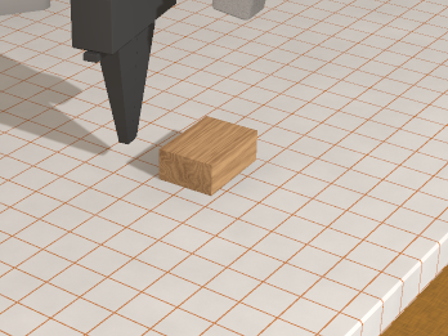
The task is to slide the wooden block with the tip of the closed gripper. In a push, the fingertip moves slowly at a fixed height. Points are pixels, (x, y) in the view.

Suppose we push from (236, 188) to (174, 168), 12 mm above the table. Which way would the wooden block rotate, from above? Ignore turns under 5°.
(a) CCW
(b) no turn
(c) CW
c
